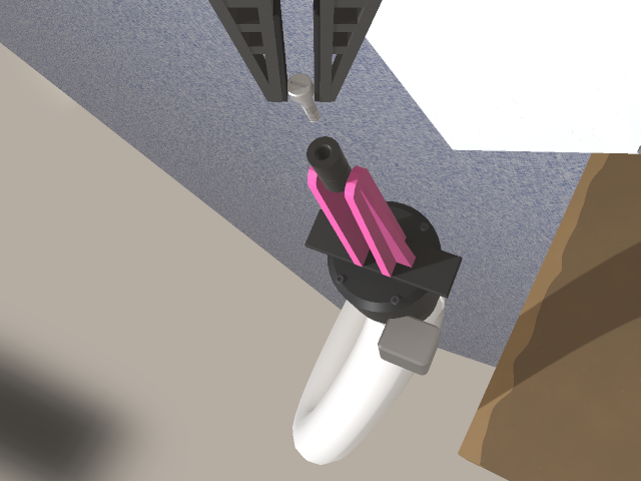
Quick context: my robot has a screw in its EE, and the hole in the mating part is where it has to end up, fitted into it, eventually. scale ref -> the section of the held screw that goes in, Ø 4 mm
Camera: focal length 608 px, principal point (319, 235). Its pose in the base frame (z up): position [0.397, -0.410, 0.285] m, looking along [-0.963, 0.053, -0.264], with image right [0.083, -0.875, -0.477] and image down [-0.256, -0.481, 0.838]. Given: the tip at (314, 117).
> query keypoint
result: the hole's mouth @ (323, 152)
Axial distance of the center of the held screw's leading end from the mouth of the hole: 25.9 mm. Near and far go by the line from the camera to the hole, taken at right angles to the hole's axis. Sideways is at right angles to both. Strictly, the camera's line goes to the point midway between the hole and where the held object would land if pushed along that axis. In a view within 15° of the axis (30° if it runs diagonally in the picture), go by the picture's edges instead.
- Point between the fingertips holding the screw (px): (301, 93)
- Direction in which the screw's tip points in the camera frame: [0.23, 0.30, 0.93]
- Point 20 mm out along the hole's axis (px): (308, 127)
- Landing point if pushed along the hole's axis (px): (332, 150)
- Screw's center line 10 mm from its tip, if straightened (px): (306, 101)

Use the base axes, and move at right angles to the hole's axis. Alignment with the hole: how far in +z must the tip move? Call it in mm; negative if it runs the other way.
+2

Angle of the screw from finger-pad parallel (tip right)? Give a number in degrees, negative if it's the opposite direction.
+13

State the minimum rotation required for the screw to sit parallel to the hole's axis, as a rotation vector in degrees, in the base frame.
[0, -2, 0]

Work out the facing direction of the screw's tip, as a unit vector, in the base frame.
[-0.95, -0.30, -0.10]

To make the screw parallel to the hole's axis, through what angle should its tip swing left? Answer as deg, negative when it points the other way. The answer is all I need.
-1

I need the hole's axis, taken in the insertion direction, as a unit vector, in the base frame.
[-0.95, -0.30, -0.13]

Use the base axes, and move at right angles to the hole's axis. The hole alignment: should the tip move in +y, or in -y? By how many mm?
+y, 3 mm
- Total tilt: 2°
